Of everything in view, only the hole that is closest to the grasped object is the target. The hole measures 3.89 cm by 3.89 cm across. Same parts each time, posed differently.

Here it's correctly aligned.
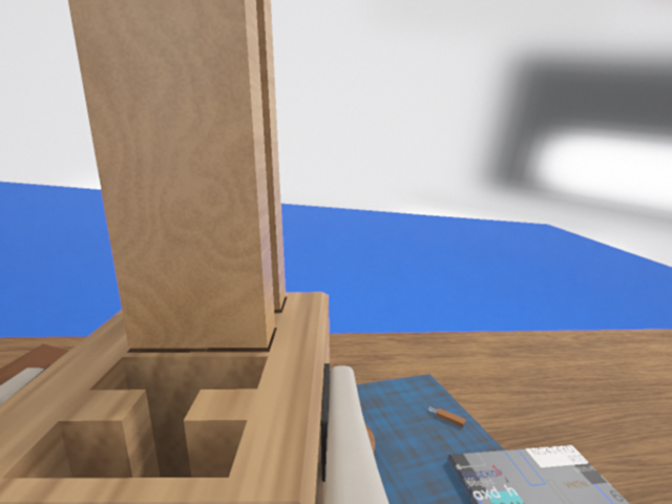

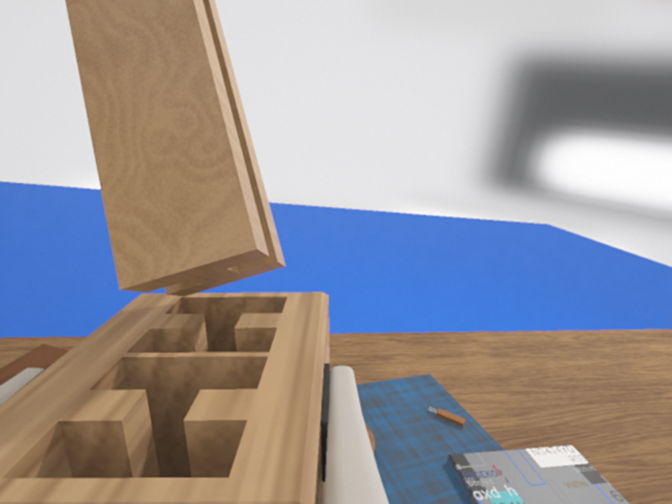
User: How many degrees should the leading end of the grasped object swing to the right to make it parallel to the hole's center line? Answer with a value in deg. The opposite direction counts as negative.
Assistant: -7
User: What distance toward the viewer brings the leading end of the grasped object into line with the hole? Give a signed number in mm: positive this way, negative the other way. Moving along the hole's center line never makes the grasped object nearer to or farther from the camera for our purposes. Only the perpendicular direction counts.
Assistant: 0.1
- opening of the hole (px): [218, 320]
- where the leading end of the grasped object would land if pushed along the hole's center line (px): [219, 320]
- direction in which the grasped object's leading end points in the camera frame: [0.28, 0.95, -0.17]

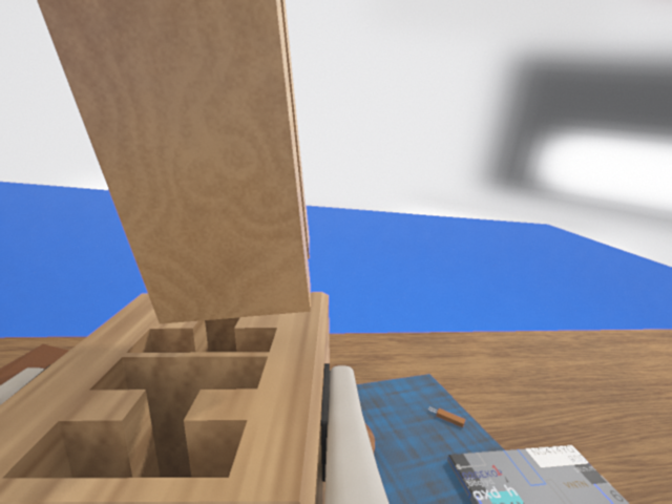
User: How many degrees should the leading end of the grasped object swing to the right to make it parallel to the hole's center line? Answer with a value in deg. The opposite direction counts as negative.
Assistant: -7
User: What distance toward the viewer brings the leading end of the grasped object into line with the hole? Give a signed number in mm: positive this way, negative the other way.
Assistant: -8.5
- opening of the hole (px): [218, 320]
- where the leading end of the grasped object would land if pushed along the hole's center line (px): [249, 328]
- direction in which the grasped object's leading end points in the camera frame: [0.05, 0.85, 0.53]

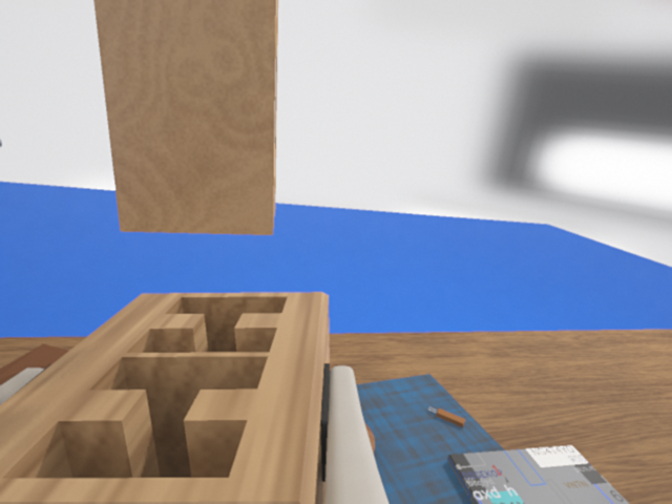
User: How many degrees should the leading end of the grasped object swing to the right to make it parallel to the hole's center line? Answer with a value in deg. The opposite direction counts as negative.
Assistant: 3
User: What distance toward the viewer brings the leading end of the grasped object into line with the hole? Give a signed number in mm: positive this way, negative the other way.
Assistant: 2.6
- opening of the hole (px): [218, 320]
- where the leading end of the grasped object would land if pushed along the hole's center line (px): [221, 316]
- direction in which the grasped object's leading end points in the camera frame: [-0.06, 0.95, 0.32]
